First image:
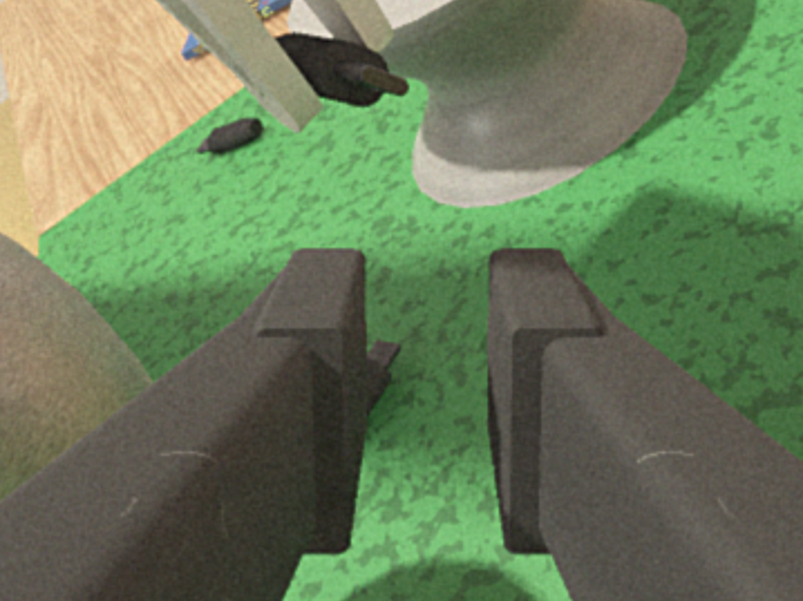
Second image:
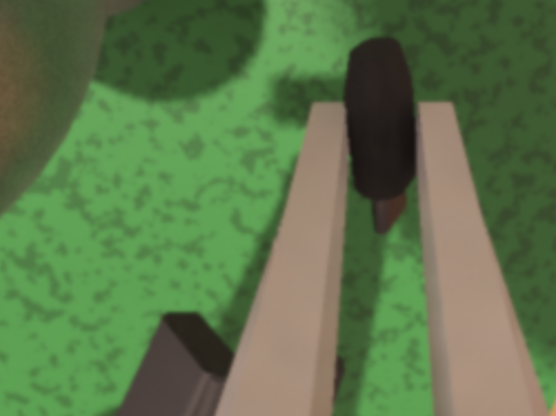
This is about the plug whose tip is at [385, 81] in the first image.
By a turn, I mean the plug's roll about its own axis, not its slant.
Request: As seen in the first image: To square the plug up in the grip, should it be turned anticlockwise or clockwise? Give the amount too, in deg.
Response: 27.6° clockwise
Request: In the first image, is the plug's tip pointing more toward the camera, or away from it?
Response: toward
